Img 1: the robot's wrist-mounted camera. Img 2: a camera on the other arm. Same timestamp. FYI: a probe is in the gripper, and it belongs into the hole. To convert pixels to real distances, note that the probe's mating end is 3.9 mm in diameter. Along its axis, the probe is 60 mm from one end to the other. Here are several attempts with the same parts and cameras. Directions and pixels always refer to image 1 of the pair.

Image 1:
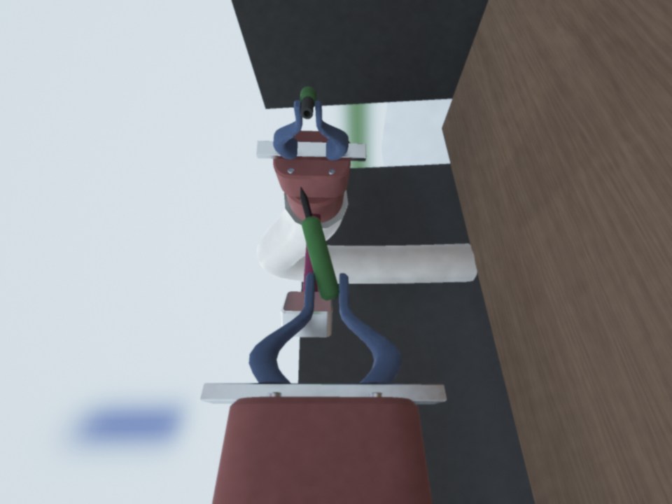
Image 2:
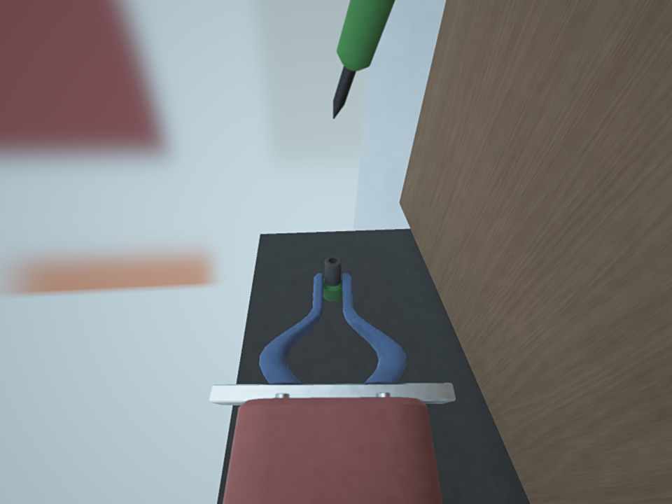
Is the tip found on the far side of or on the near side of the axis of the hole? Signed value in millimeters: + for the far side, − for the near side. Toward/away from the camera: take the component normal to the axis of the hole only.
2.5
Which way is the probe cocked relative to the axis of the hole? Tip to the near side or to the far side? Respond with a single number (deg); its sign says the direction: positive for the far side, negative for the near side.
-22
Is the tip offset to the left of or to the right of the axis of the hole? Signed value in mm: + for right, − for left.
0.6

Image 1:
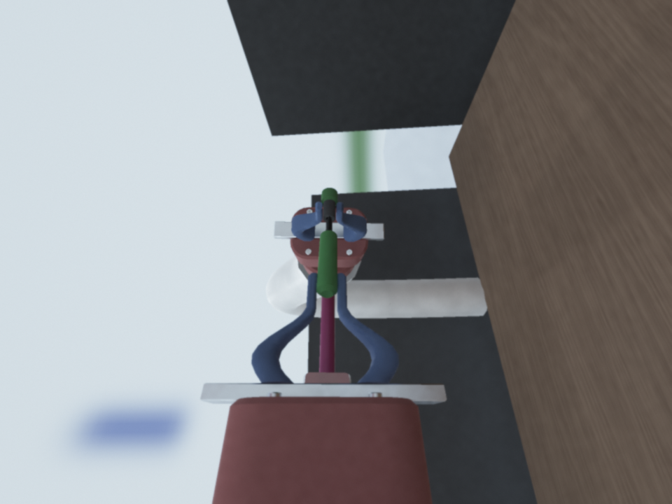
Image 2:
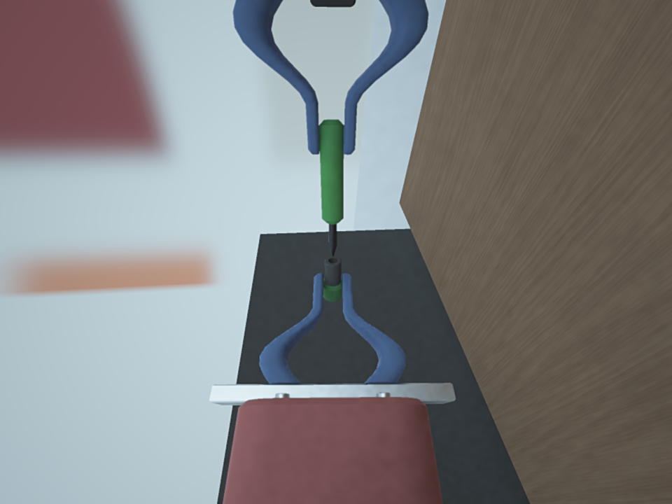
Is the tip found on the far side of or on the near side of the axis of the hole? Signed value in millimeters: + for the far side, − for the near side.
-3.0
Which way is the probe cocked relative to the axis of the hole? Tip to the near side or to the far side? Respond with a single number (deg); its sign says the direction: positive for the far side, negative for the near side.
12
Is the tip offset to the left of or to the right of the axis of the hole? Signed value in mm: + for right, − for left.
0.1

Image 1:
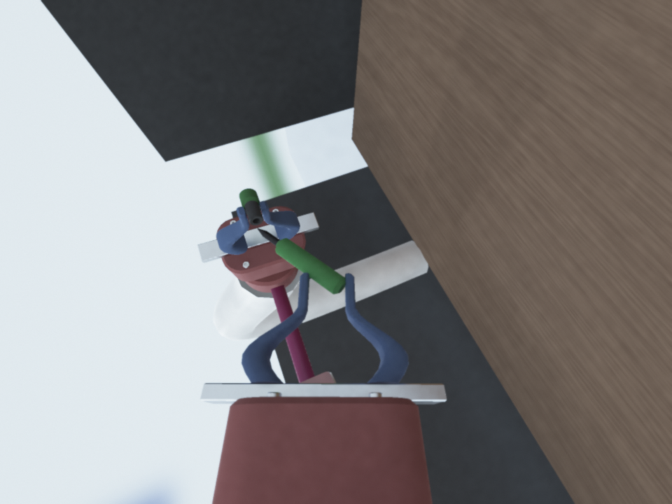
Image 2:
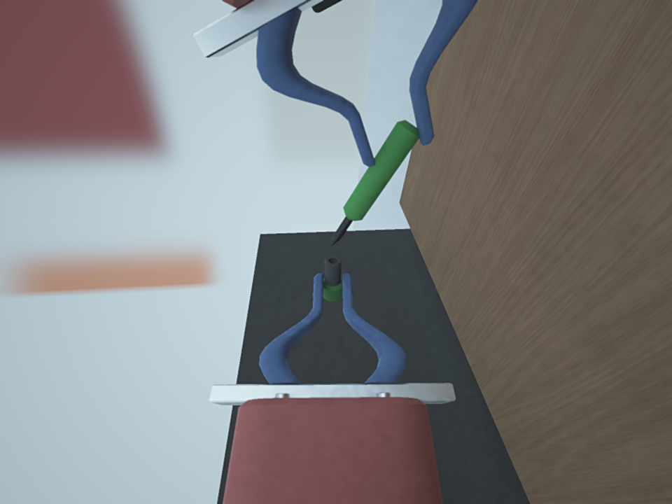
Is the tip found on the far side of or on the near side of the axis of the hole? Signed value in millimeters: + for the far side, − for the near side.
-1.9
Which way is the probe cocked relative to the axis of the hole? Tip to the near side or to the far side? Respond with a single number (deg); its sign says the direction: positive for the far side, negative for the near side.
2
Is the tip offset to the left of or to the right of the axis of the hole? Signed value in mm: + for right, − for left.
-0.8

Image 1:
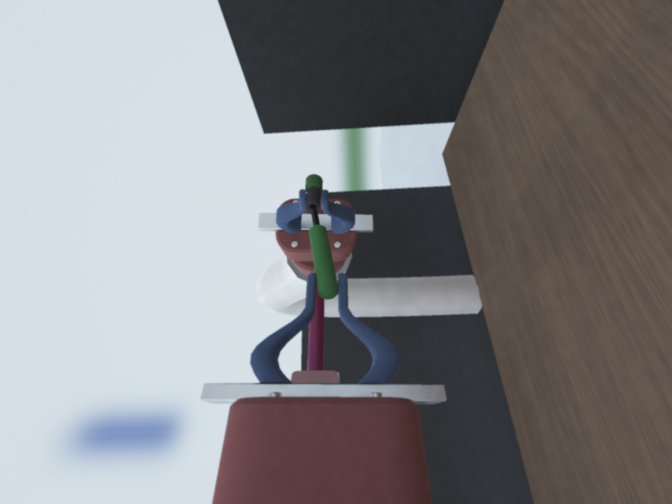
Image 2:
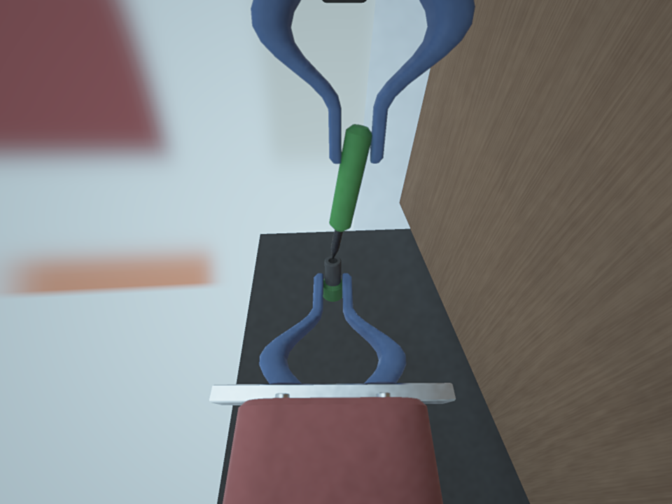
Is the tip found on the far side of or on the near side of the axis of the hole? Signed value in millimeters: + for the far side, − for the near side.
-1.3
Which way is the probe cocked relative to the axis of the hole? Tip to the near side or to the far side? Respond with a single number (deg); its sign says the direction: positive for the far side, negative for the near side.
1
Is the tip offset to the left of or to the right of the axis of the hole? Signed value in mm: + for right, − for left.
-0.1

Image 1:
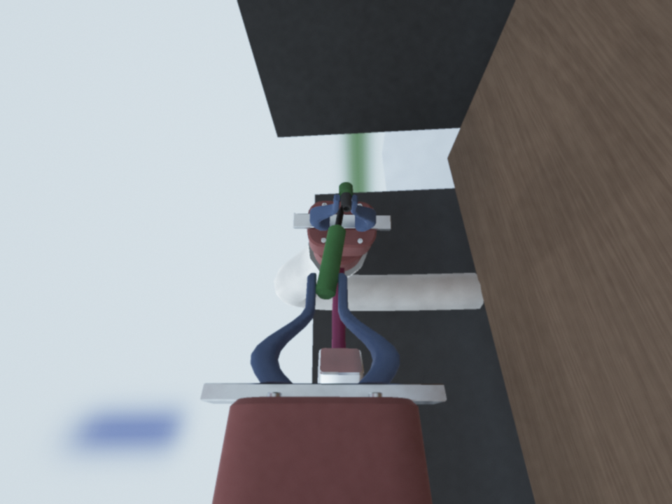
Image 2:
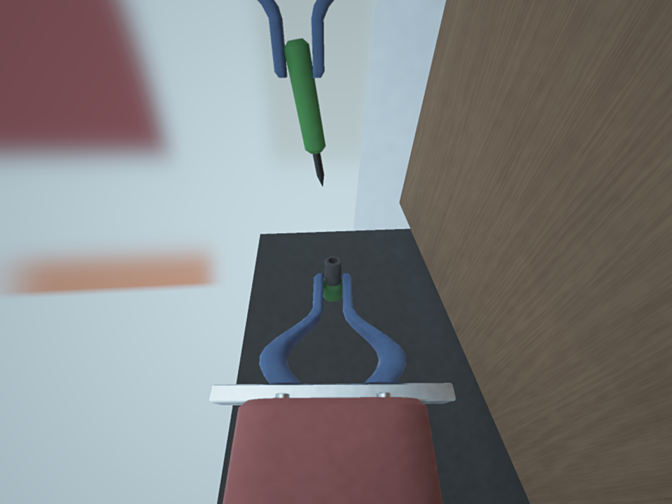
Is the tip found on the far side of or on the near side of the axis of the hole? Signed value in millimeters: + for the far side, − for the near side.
-30.1
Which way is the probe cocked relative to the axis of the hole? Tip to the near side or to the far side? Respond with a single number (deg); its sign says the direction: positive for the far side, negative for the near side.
1
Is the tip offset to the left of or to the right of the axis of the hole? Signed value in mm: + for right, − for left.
-2.9

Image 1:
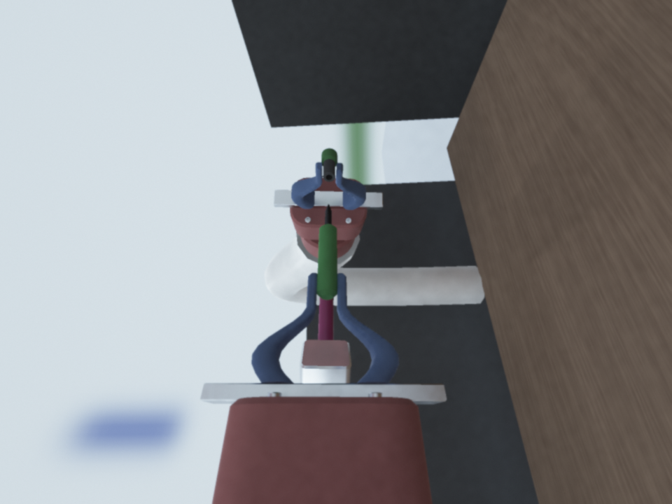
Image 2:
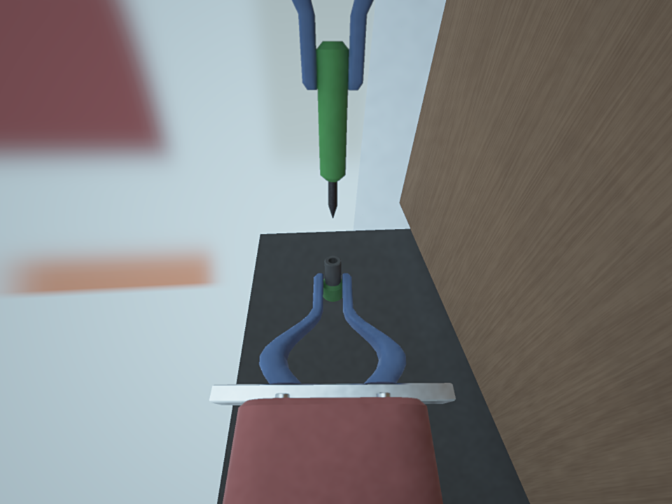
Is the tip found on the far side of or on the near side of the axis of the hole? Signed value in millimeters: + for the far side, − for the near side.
0.0
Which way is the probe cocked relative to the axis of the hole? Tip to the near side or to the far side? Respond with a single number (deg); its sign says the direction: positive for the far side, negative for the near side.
0
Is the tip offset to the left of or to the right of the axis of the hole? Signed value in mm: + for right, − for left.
0.0
